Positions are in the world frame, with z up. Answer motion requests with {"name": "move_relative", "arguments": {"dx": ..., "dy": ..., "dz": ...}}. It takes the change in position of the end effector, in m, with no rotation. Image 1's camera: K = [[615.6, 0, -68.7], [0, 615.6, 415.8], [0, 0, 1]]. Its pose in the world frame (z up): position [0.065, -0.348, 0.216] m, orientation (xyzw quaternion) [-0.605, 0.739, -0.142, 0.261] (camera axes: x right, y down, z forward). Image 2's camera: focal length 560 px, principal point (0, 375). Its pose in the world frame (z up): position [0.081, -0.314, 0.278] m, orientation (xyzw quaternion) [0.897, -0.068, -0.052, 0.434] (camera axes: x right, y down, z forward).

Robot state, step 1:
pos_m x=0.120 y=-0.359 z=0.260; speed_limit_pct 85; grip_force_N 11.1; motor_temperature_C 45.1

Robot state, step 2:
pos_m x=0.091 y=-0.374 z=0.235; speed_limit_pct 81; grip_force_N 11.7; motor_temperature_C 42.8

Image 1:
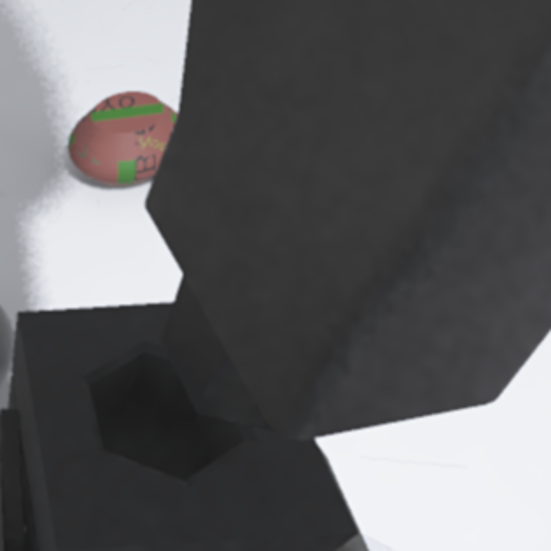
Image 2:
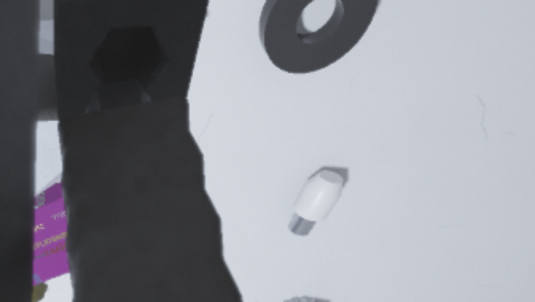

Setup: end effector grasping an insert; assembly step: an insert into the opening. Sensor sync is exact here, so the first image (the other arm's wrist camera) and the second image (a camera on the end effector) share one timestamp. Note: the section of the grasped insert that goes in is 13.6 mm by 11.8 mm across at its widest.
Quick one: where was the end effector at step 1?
x=0.120 y=-0.359 z=0.260

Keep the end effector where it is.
{"name": "move_relative", "arguments": {"dx": 0.000, "dy": 0.000, "dz": 0.000}}

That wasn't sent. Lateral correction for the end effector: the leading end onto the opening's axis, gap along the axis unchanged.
{"name": "move_relative", "arguments": {"dx": 0.002, "dy": 0.003, "dz": 0.001}}
